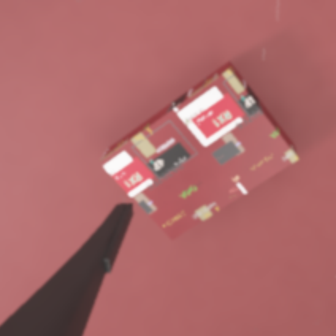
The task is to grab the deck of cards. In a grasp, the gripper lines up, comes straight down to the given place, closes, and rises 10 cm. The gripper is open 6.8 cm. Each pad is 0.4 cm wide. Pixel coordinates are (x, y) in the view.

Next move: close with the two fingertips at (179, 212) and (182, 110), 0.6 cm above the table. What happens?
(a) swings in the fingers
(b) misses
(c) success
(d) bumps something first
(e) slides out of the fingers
d
